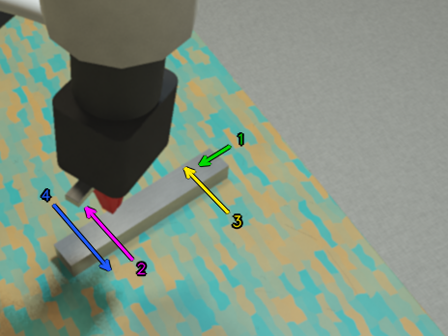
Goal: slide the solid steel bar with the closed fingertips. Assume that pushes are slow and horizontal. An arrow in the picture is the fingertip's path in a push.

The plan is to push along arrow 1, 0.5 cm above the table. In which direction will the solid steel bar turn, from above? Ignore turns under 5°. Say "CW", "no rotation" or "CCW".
no rotation
